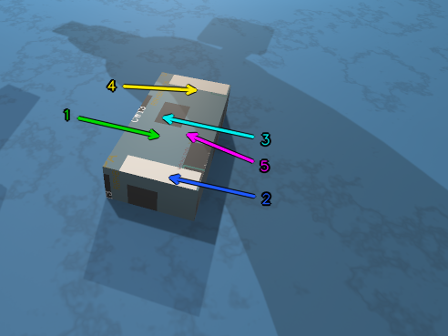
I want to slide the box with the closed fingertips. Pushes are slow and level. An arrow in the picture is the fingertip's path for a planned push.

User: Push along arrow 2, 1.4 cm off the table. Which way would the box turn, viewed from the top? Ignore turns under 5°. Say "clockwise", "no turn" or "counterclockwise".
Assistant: clockwise
